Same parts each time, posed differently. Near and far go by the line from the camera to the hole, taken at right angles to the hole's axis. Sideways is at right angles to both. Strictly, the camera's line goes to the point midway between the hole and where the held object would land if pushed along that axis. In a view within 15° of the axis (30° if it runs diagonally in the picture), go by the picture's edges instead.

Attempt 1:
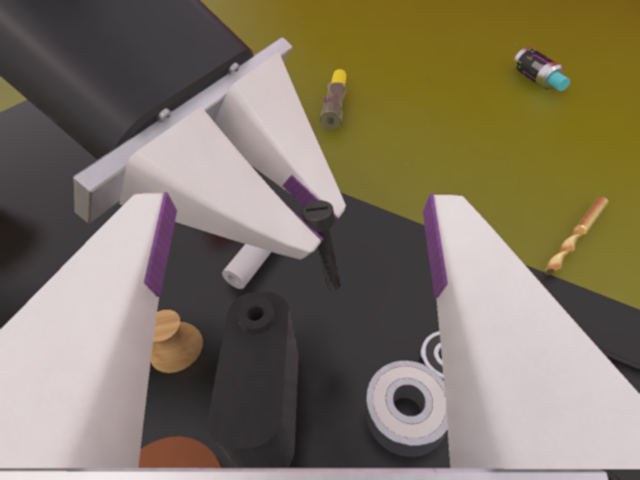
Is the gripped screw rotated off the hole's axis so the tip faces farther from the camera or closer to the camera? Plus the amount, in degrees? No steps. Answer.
Closer, 5.2°
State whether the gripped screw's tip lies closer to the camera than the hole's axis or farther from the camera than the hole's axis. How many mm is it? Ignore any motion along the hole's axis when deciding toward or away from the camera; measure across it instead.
Farther, 4.7 mm
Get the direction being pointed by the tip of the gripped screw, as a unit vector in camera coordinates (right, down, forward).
[0.16, 0.72, 0.67]
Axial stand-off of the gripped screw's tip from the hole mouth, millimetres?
1.1 mm

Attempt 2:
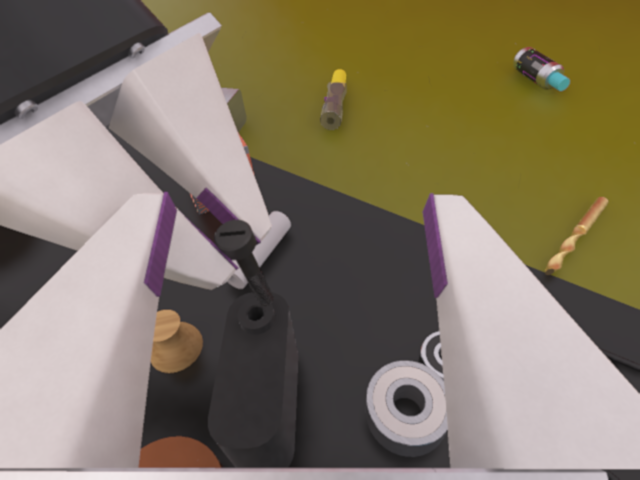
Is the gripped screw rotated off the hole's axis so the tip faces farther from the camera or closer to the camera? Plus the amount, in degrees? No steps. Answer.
Farther, 5.5°
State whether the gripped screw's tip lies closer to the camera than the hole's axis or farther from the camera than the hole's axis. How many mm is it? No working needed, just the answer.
Closer, 5.5 mm
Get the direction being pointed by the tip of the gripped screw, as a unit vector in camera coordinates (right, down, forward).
[0.13, 0.58, 0.81]
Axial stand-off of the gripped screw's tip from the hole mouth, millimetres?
14.0 mm

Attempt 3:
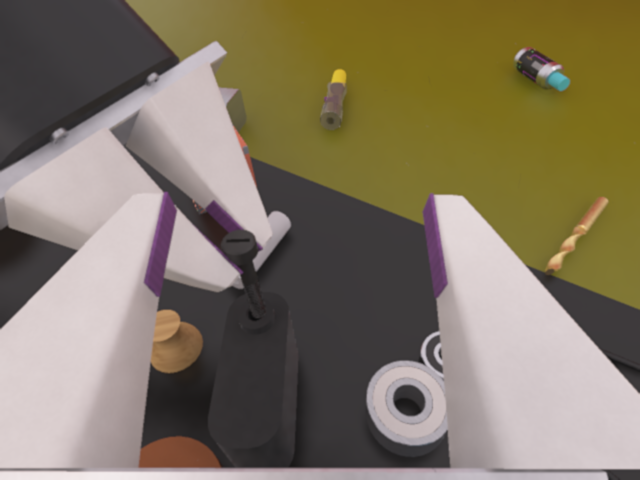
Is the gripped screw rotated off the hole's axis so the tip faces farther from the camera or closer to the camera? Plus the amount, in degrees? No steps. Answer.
Closer, 0.4°
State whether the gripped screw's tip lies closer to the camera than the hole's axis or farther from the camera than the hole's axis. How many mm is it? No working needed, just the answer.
Closer, 1.4 mm
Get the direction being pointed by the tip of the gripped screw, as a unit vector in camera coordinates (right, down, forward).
[0.06, 0.69, 0.73]
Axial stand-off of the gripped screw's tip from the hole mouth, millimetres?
1.8 mm

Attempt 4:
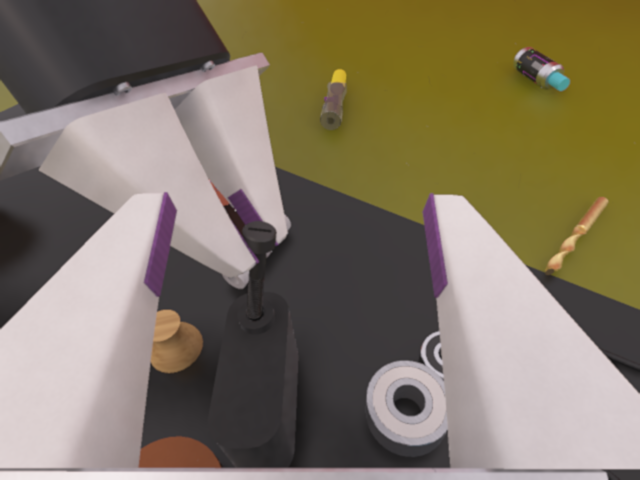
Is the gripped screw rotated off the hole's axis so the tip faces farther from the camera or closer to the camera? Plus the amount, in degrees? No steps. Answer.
Closer, 4.0°
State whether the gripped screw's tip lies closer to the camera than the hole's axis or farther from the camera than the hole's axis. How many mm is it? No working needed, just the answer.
Closer, 1.9 mm
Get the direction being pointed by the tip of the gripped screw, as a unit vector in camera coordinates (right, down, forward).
[-0.15, 0.78, 0.61]
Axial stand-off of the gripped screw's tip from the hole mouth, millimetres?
2.8 mm

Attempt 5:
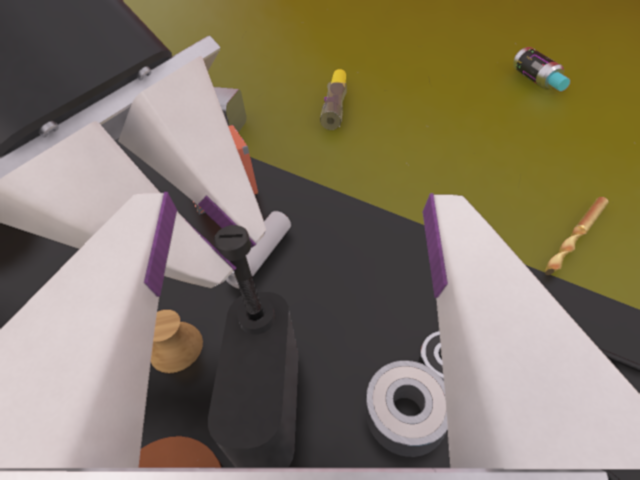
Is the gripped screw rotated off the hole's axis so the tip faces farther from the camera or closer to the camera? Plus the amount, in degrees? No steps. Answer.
0.0°
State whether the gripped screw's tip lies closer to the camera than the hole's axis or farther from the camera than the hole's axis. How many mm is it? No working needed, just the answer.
0.0 mm
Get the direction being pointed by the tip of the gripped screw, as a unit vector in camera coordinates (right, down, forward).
[0.06, 0.68, 0.73]
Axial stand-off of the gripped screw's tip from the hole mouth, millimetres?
3.6 mm

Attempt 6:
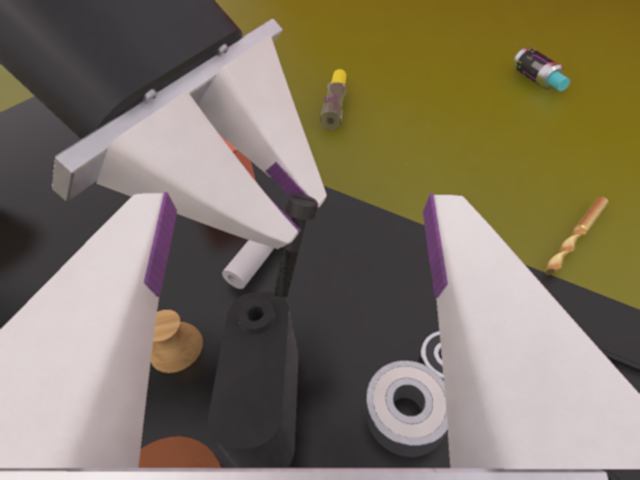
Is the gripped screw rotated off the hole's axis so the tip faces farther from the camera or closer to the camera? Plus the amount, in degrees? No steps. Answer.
Closer, 17.0°
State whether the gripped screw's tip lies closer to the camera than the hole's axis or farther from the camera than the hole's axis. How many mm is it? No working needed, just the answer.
Farther, 1.2 mm
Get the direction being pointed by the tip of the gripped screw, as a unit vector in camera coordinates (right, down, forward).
[-0.24, 0.88, 0.40]
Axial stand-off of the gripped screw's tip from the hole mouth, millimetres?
5.4 mm
